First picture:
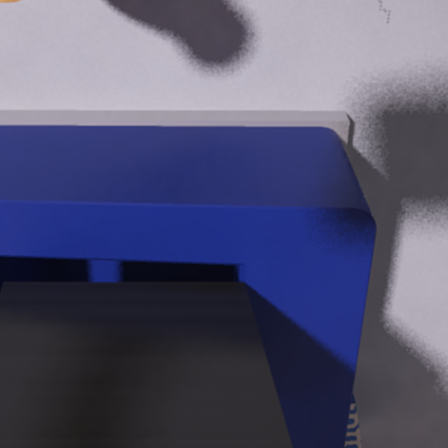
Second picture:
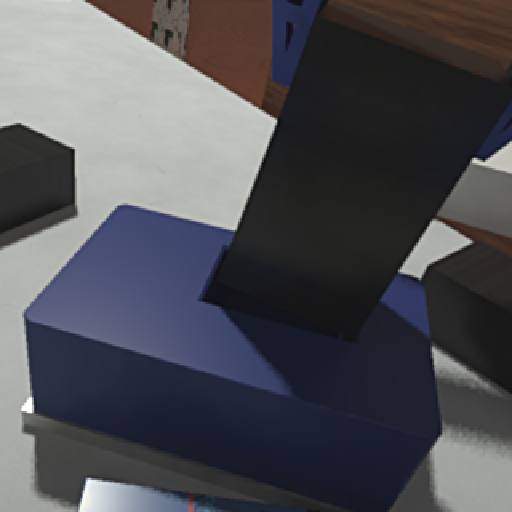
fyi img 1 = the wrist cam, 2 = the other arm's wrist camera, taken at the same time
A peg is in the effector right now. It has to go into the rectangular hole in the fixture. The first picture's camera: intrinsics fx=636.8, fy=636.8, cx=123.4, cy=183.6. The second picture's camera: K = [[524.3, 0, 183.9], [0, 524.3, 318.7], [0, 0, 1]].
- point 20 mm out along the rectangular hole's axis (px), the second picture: [301, 231]
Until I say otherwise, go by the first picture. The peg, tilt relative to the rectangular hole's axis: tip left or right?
left
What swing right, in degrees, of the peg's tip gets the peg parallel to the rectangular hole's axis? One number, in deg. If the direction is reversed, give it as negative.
+8
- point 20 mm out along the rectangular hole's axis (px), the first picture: [96, 420]
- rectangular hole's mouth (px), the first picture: [116, 335]
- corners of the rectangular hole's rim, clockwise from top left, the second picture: [225, 246], [358, 280], [355, 341], [201, 299]
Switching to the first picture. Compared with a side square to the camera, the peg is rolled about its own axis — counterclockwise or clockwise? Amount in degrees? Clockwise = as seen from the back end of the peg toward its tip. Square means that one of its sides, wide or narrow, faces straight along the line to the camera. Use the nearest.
0°
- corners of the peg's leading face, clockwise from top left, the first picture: [3, 282], [244, 282], [231, 406], [15, 406]
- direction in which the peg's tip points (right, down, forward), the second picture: [-0.25, 0.72, 0.65]
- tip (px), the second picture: [293, 283]
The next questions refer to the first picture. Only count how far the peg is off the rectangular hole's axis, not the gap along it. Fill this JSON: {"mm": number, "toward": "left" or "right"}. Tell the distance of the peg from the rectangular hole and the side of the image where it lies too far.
{"mm": 1.8, "toward": "right"}
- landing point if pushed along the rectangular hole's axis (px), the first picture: [126, 336]
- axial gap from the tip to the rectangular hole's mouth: 3.0 mm
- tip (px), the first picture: [123, 347]
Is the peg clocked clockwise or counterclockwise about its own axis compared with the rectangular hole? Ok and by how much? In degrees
clockwise, 3°
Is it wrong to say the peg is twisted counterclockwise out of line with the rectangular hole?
Yes
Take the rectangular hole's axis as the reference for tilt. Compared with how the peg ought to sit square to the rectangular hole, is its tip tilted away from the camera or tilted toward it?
Away from the camera
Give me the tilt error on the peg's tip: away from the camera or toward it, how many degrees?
Away from the camera, 2°
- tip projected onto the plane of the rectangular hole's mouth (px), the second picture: [290, 291]
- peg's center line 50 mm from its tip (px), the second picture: [375, 118]
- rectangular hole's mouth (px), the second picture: [284, 289]
